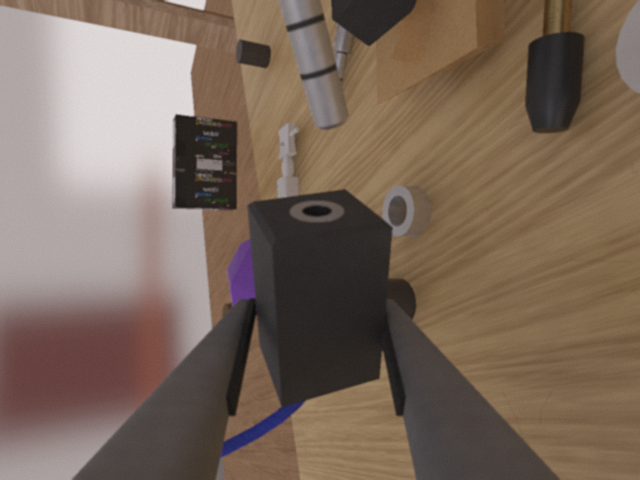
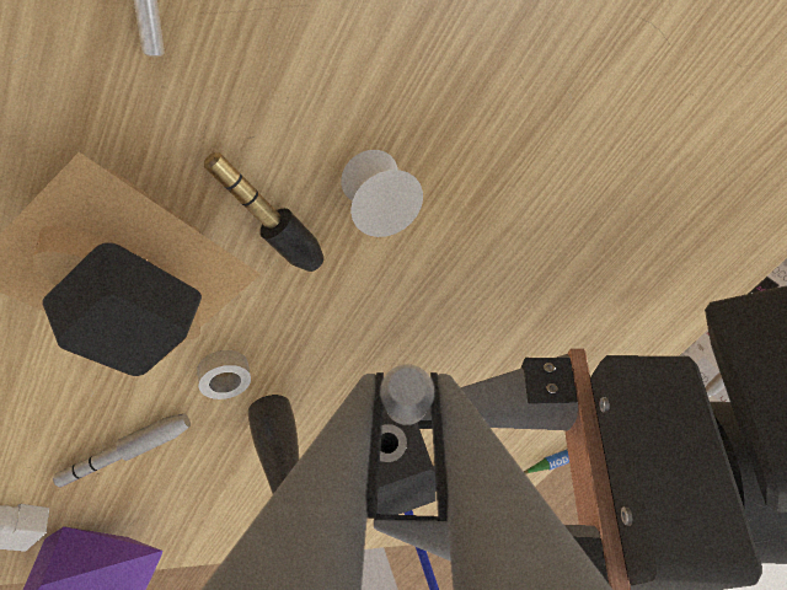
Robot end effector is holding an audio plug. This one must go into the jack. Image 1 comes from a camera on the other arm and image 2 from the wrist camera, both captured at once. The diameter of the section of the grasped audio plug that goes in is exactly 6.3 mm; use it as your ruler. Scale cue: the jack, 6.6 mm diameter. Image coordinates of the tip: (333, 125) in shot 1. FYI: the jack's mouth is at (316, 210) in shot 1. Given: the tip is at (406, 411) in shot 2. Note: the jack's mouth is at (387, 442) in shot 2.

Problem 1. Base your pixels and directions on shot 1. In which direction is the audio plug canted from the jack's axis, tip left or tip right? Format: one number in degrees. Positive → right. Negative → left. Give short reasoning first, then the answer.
Tip at (333, 125)
10 mm back along its center line: (317, 67)
If it were straight, that would be at (333, 64)
The difference has a component of 16.3 px left
At about 5.96 px/mm, that's 16.3 / 5.96 = 2.7 mm
Its tail end leans asin(2.7 / 10) = 16° that way, so its tip points right
Answer: +16
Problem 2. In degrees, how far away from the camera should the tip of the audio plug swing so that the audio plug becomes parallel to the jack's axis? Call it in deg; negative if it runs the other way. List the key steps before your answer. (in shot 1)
If it were straight, the audio plug would be seen about 79° from end-on
It's seen about 75° from end-on
Its tail end leans 79 - 75 = 4° towards the camera, so its tip points away from the camera
Answer: -4
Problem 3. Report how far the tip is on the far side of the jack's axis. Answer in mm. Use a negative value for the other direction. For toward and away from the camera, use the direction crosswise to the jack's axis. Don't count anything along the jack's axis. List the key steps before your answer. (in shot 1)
Shot 1: tip at (333, 125), jack at (316, 210)
Shot 2: tip at (406, 411), jack at (387, 442)
Let g be the gap along the axis, d the offset away from shot 1's camera, and s the offset to the right in shot 1
s ≈ 3.1 mm
In shot 1 it looks 15.3 mm out along the axis: 0.92 g + 0.39 d - 0.01 s = 15.3
In shot 2 it looks 7.1 mm across the axis (right is positive): -0.95 d + 0.32 s = 7.1
Solving: g = 19.4 mm, d = -6.4 mm
Answer: -6.4
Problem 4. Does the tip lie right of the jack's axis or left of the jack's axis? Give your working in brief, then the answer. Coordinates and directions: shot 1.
Tip at (333, 125), jack at (316, 210)
Gap along the axis ≈ 19.4 mm
Pushed straight in, it lands at (331, 223)
Its miss has a component of 14.9 px right
Scale that way ≈ 4.82 px/mm
Offset = 14.9 / 4.82 = 3.1 mm
Answer: Right
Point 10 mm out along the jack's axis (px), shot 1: (316, 165)
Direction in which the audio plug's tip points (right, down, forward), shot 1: [0.28, 0.83, 0.48]
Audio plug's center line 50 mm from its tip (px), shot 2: (407, 392)
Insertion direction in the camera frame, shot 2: [0.08, 0.55, 0.83]
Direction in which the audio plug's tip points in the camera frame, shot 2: [0.03, 0.30, 0.95]
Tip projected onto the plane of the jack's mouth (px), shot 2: (409, 433)
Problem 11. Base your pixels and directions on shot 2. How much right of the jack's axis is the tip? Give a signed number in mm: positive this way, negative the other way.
+7.0
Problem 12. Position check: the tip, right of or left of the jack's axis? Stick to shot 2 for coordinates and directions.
Right
